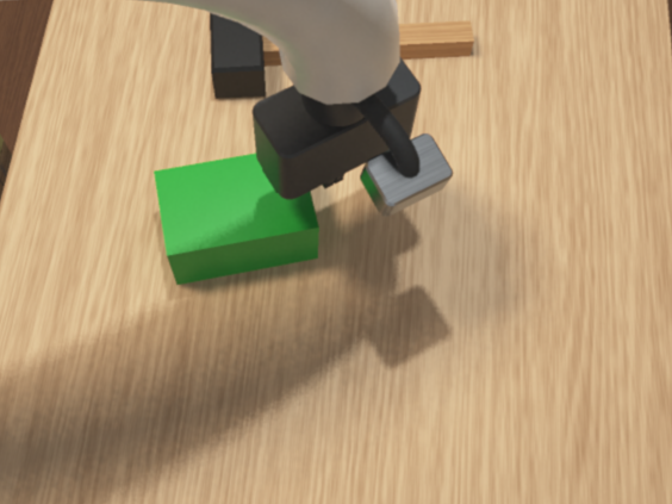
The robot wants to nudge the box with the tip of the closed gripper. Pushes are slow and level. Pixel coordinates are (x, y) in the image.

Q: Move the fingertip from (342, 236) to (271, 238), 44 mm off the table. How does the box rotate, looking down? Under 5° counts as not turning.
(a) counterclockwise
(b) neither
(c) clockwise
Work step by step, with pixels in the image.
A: In the image, it goes mostly left.
The center of mass is at (237, 215). Projected to the push's height, it's at (236, 207).
The push's line passes below the center of mass.
Pushing left, below the center of mass, turns it clockwise.
Answer: c
